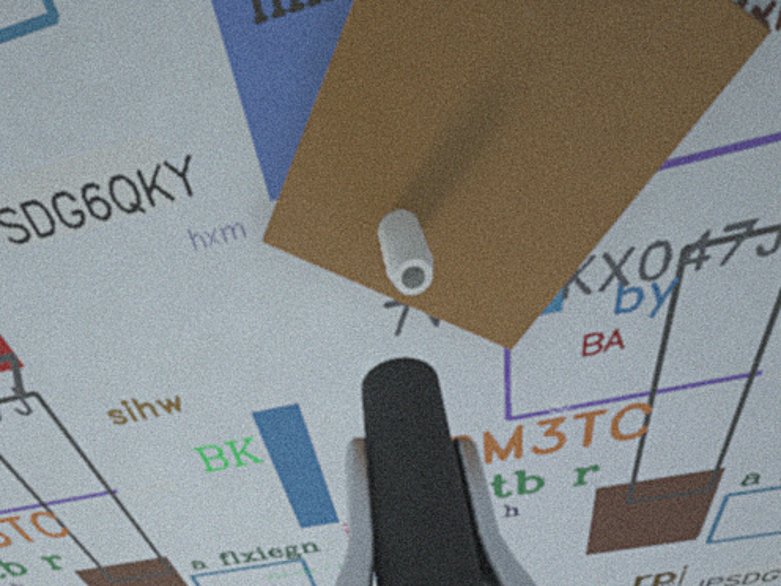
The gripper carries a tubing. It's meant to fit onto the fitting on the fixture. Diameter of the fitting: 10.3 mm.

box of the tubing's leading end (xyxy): [361, 355, 438, 411]
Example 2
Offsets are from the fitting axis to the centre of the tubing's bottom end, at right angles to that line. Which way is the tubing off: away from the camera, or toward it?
away
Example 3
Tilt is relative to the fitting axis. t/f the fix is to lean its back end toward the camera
true
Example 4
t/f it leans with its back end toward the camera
false
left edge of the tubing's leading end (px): (362, 394)
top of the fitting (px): (413, 277)
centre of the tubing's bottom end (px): (399, 385)
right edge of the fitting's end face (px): (432, 271)
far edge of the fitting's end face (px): (417, 294)
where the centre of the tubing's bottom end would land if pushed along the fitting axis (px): (383, 307)
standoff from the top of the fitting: 29.3 mm
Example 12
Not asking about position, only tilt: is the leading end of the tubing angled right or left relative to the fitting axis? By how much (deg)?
3° right
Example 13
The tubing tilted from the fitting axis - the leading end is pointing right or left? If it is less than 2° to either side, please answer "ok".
right
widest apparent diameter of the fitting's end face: 39 px
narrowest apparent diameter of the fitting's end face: 34 px
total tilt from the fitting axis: 8°
